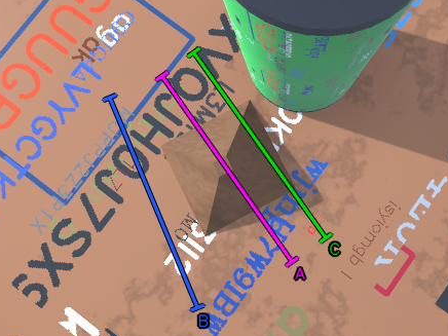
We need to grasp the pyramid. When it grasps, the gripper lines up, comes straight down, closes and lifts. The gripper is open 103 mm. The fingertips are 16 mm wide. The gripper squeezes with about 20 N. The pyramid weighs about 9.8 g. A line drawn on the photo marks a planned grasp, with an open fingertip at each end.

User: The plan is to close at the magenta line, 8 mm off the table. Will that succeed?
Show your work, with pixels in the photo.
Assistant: Open fingertips: (162, 76) and (292, 261)
Way in: clear.
The fingers overlap it by 11 mm from their tips.
They meet a corner or a slope.
That's too steep for friction to hold.
Answer: No.
